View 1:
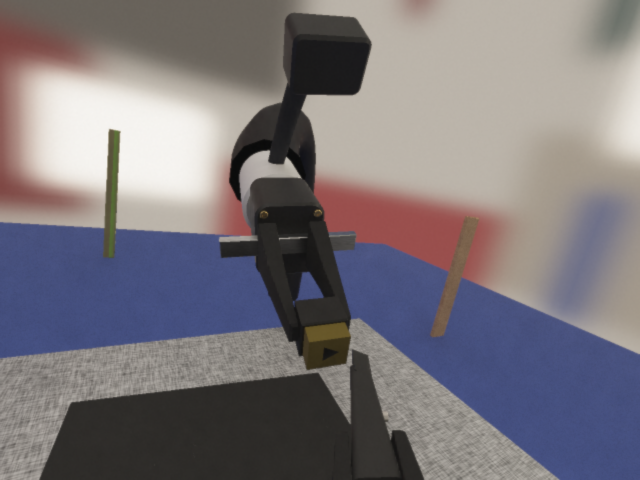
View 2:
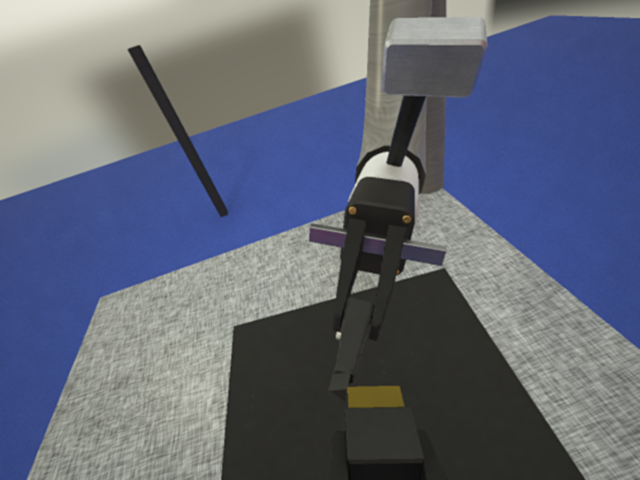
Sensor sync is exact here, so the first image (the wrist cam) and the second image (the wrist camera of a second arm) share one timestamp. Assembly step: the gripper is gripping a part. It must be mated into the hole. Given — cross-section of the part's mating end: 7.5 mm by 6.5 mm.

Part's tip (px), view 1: [357, 355]
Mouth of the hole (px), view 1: [328, 353]
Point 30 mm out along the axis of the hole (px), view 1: [353, 426]
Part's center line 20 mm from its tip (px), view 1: [363, 400]
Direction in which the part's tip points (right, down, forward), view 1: [-0.01, -0.45, 0.89]
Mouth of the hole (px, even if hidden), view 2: [372, 402]
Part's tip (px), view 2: [340, 393]
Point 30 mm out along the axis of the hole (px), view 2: [363, 338]
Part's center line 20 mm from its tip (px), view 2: [349, 350]
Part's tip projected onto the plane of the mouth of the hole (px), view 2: [340, 402]
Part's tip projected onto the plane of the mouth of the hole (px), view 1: [354, 349]
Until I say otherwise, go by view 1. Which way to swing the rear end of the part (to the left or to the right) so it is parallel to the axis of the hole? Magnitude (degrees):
13° right
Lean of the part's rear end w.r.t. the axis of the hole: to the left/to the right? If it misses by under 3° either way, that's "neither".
Left
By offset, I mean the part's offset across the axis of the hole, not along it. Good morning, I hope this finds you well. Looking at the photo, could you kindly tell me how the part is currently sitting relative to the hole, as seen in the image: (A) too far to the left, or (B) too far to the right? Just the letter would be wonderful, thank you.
B
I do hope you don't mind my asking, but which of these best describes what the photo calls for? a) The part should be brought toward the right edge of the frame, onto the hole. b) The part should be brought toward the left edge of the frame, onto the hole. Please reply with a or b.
b
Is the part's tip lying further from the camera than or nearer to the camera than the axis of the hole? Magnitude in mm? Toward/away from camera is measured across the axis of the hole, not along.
4 mm further
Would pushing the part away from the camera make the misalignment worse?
Yes
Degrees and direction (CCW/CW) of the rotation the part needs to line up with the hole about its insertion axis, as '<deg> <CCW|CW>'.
7 CW
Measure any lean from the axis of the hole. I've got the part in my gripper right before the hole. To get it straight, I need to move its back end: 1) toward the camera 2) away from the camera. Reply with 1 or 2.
2
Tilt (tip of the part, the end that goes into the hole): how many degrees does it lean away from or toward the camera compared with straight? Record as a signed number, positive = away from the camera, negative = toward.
7°
